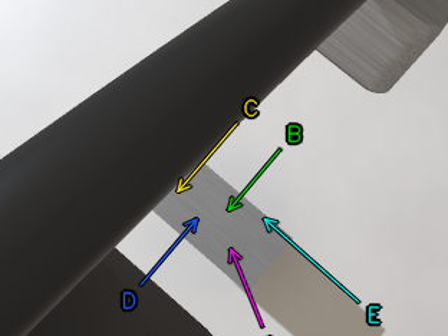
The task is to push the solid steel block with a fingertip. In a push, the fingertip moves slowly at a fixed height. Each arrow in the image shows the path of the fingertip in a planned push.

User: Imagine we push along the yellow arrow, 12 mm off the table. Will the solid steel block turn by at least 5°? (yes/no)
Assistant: yes
